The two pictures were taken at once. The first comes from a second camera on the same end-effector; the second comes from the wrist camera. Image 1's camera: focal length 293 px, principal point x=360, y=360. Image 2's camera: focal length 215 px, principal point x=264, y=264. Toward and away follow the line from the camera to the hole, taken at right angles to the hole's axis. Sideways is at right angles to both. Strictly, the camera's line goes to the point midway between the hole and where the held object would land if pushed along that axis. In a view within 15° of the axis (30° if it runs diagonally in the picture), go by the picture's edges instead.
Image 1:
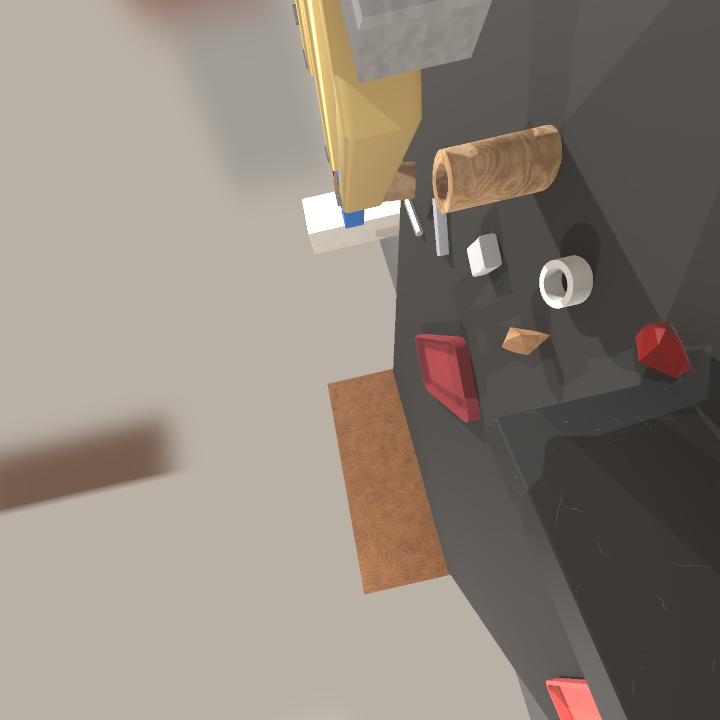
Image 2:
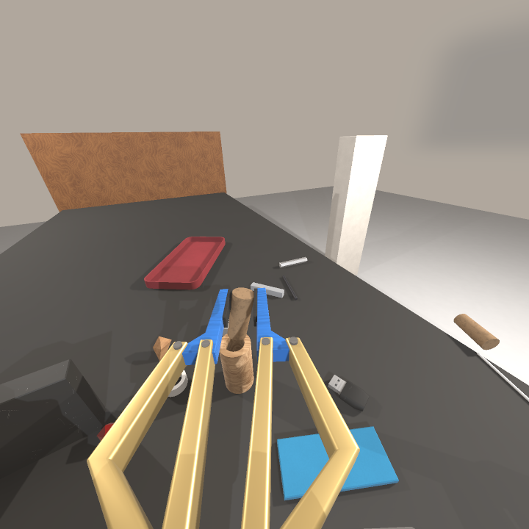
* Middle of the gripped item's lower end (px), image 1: x=414, y=180
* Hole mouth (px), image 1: x=441, y=183
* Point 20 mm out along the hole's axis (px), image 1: x=401, y=192
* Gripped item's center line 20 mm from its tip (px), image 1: x=373, y=184
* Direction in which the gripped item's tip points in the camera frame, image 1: [0.99, -0.01, -0.13]
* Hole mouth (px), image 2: x=234, y=343
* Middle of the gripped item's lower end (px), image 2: x=236, y=333
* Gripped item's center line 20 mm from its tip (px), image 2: x=240, y=313
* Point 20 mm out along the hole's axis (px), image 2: x=232, y=326
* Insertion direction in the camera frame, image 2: [0.03, 0.87, 0.49]
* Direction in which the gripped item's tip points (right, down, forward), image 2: [-0.18, 0.92, 0.36]
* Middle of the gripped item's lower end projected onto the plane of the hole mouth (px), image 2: x=238, y=344
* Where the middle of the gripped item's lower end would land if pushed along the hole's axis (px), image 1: x=441, y=174
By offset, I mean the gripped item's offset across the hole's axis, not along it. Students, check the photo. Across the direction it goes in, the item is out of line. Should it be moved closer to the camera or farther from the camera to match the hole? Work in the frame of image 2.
Farther
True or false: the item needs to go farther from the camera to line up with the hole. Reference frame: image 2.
True
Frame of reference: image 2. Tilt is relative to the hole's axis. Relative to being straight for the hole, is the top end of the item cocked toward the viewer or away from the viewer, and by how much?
Away from the viewer, 5.3°
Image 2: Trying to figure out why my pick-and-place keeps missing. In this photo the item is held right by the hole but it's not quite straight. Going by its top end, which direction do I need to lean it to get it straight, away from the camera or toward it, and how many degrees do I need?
Toward the camera, 5.3°
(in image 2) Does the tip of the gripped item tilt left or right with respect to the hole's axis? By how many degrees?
Left, 13.5 degrees
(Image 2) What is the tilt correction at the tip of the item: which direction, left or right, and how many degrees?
Right, 13.5°
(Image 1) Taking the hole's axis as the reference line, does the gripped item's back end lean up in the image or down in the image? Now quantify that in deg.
Up, 7.1 degrees
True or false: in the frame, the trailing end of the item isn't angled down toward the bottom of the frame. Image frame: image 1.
True
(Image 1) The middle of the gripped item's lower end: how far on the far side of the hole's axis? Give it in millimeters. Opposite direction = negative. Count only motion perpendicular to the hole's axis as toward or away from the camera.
0.0
